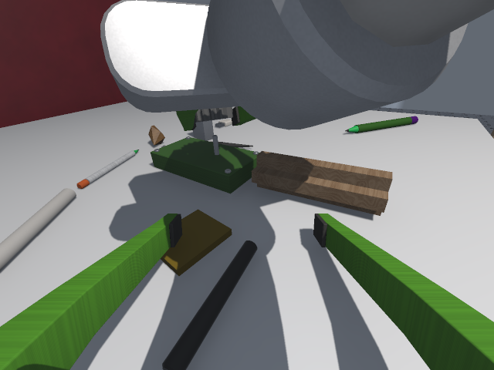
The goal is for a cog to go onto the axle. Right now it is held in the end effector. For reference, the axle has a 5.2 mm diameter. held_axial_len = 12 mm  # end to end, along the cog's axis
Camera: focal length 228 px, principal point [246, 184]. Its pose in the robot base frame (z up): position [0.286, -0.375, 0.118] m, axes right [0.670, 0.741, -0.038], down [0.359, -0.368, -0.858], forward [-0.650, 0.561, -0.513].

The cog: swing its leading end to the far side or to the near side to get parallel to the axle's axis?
far side
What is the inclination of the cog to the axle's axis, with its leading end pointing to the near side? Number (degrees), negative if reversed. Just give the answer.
15
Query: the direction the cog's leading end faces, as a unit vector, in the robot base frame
[0.25, -0.10, -0.96]
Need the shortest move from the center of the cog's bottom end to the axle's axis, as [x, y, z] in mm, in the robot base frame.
[-0.3, 0.1, 0.0]
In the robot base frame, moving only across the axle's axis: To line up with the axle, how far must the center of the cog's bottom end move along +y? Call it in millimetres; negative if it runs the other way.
0.1
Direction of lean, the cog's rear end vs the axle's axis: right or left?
left
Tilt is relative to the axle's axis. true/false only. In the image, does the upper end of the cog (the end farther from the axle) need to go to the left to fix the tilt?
false
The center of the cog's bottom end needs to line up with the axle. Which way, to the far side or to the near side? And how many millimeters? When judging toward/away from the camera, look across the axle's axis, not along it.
Can't tell exactly from this view: somewhere between 6.0 mm to the near side and 8.0 mm to the far side. I'd look again from closer, or from another side.
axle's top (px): [214, 135]
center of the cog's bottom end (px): [213, 120]
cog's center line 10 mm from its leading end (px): [211, 109]
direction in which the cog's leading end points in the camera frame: [0.13, 0.95, 0.28]
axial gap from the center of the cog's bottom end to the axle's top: 16.1 mm
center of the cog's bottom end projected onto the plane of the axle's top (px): [214, 135]
